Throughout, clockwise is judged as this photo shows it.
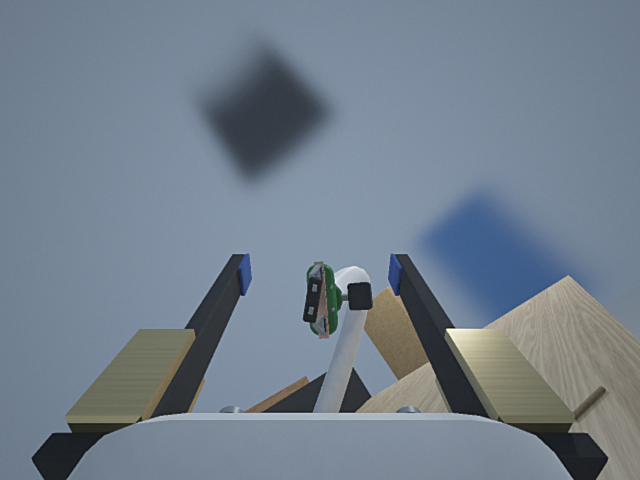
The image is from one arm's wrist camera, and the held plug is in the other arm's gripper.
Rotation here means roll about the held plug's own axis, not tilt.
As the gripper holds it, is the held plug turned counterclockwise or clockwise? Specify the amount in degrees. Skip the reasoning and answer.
clockwise, 13°

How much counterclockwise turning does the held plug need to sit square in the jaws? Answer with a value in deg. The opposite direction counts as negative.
13
